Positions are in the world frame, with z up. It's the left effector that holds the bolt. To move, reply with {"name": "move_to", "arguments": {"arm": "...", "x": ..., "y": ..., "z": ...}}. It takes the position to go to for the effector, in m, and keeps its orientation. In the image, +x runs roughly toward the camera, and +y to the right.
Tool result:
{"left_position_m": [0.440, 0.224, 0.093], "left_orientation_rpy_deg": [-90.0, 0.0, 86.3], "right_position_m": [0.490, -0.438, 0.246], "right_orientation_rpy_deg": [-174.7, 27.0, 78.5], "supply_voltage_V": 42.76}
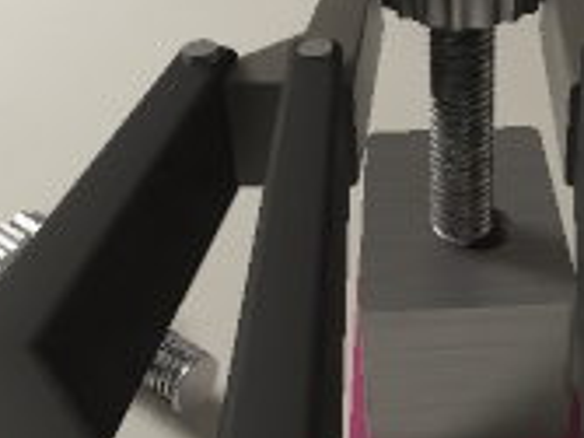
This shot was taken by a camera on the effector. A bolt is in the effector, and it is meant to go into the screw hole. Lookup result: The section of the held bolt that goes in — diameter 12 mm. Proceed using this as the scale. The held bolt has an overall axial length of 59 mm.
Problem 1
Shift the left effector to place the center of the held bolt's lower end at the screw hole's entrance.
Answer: {"name": "move_to", "arguments": {"arm": "left", "x": 0.439, "y": 0.228, "z": 0.091}}
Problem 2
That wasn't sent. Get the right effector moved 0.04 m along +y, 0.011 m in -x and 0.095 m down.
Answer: {"name": "move_to", "arguments": {"arm": "right", "x": 0.479, "y": -0.398, "z": 0.151}}
